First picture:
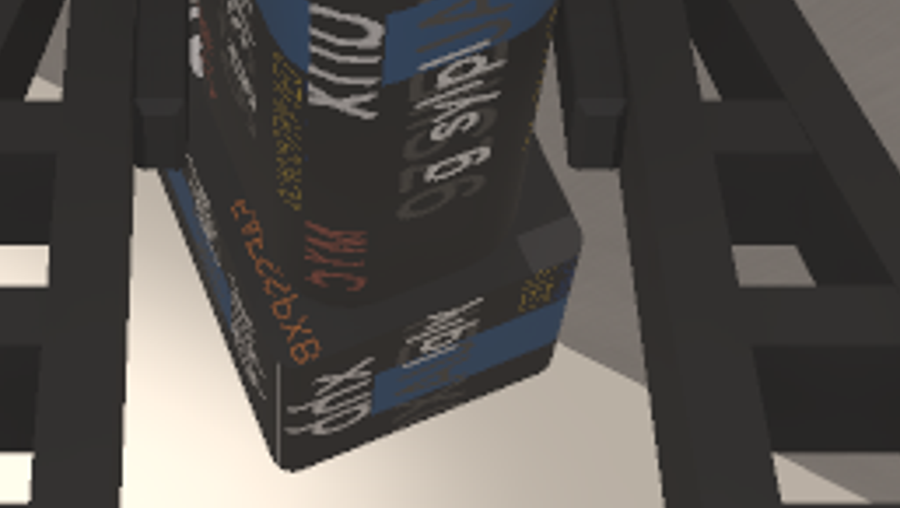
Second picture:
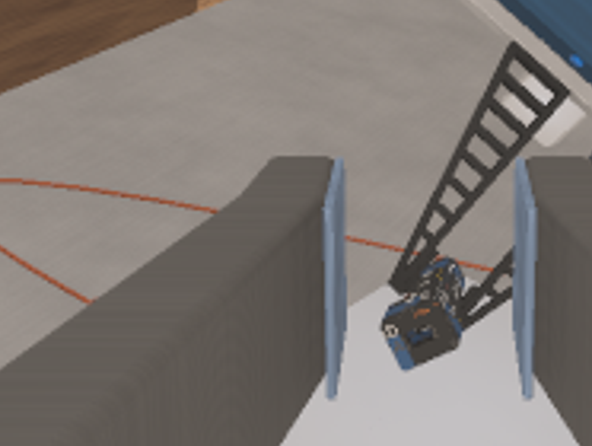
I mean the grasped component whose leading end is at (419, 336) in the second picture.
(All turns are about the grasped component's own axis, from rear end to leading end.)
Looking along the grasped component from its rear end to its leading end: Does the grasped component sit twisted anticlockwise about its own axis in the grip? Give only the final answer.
yes

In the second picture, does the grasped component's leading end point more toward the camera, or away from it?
toward

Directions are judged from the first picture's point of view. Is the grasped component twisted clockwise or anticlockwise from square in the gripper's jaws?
anticlockwise
